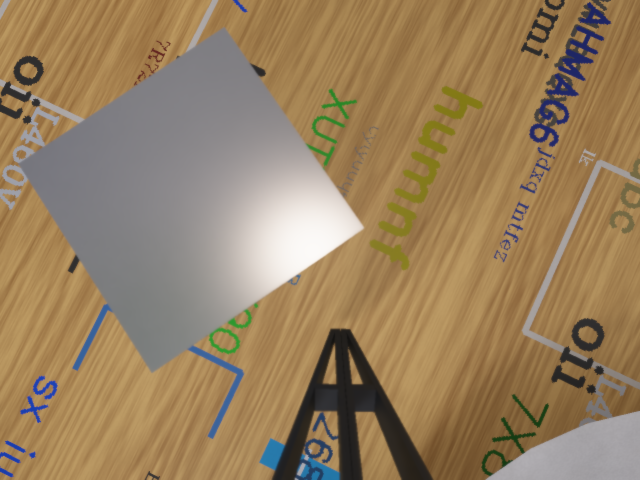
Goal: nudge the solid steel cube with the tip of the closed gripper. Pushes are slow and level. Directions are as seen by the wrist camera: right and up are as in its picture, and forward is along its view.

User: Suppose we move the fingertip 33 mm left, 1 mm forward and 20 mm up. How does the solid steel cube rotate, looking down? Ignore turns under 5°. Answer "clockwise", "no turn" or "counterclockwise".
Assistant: clockwise

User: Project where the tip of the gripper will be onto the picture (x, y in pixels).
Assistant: [248, 277]

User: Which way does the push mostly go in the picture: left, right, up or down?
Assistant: left

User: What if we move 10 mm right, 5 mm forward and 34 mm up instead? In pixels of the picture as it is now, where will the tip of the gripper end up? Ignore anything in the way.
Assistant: [366, 239]
